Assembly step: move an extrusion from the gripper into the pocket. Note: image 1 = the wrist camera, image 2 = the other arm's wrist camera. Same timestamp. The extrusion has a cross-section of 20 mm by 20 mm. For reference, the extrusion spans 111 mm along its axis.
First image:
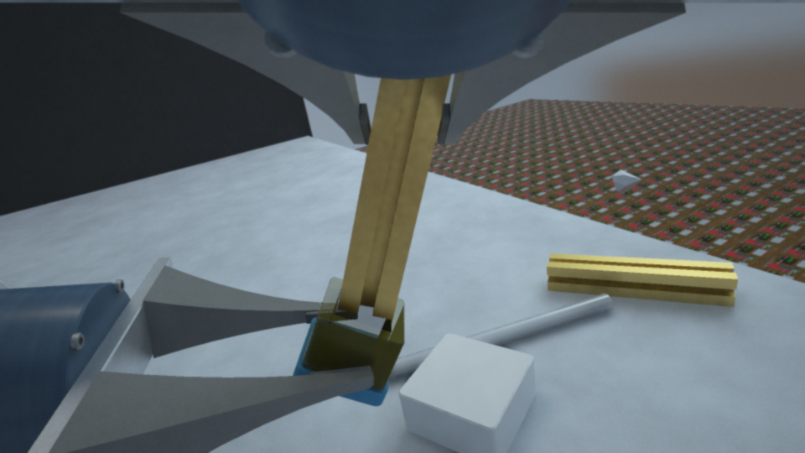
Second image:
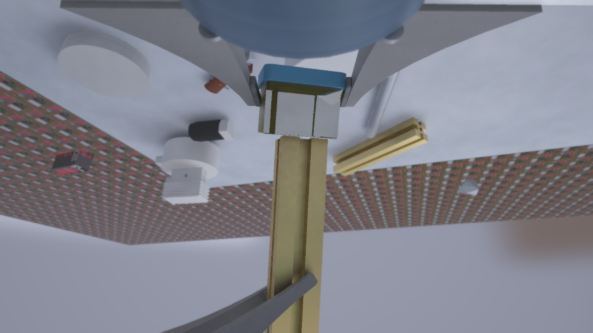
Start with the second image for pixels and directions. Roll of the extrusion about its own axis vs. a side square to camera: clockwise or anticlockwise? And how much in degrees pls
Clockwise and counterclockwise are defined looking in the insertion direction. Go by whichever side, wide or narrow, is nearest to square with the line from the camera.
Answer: 13° clockwise
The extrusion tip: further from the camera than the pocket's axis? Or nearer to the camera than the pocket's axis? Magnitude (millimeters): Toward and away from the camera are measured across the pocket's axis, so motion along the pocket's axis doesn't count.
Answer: 1 mm further
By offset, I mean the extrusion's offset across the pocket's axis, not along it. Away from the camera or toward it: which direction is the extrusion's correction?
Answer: Toward the camera.
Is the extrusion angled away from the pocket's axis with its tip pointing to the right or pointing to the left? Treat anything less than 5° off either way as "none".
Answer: none
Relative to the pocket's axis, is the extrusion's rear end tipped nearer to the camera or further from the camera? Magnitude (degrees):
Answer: 8° nearer
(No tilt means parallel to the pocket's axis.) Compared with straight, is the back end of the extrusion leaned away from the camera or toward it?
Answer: Toward the camera
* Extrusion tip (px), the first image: (367, 300)
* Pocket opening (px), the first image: (365, 307)
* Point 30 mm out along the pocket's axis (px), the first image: (393, 238)
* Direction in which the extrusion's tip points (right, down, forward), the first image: [-0.21, 0.91, 0.34]
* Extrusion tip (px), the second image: (300, 139)
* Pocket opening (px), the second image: (294, 135)
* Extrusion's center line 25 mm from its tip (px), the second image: (297, 194)
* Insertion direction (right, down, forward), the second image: [0.08, -0.99, -0.09]
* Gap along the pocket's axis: 2 mm
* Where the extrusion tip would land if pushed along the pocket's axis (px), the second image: (300, 135)
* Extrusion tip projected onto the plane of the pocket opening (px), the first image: (366, 304)
